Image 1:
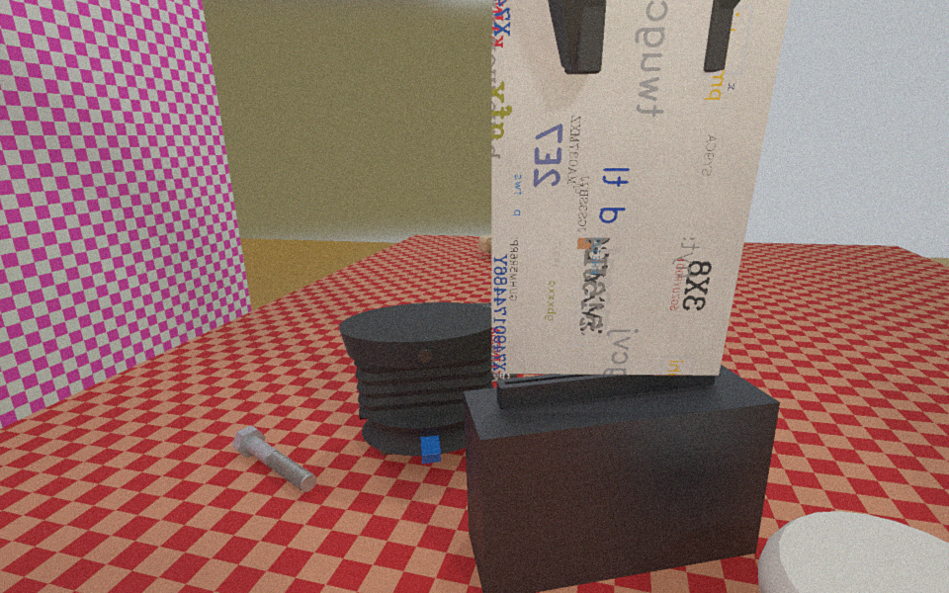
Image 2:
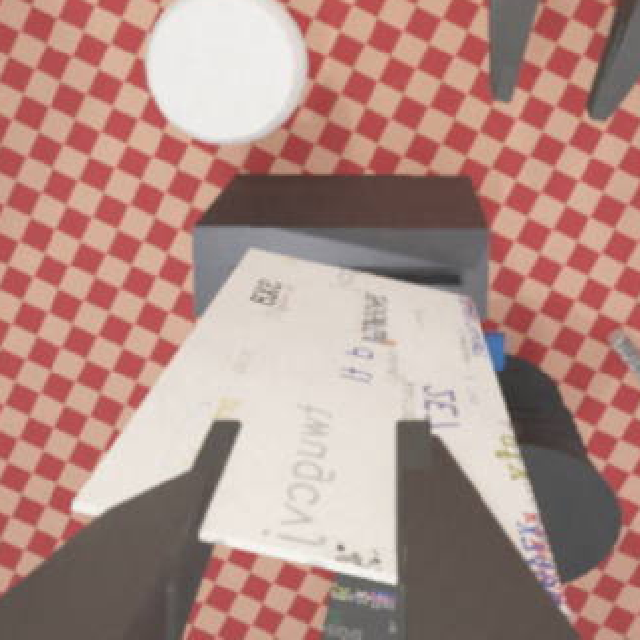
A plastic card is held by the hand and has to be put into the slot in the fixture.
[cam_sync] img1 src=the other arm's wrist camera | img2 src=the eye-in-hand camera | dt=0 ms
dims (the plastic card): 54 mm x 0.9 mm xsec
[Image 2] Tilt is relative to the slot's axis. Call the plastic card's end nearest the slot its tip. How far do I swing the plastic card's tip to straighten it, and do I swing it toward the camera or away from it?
5.3°, toward the camera
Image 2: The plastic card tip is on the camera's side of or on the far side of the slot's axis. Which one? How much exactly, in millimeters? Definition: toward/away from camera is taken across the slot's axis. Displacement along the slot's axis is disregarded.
camera's side, 7.0 mm
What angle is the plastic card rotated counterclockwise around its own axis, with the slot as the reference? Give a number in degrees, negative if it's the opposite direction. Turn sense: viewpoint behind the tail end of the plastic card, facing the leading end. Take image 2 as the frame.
-12.4
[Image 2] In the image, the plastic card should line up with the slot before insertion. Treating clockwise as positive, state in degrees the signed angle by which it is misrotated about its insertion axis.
+12.4°
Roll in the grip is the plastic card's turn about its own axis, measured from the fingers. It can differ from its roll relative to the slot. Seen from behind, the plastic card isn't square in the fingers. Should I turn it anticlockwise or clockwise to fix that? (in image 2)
anticlockwise
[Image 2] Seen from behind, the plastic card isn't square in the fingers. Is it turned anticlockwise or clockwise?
clockwise
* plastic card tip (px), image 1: (603,373)
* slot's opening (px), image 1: (608,372)
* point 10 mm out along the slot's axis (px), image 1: (610,335)
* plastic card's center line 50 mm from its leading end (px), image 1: (624,161)
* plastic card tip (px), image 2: (360,274)
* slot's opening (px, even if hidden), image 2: (343,294)
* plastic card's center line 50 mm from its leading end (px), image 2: (345,385)
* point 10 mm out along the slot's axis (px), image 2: (339,315)
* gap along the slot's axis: 3.0 mm
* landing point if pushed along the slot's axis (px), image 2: (361,269)
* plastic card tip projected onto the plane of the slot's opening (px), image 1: (603,385)
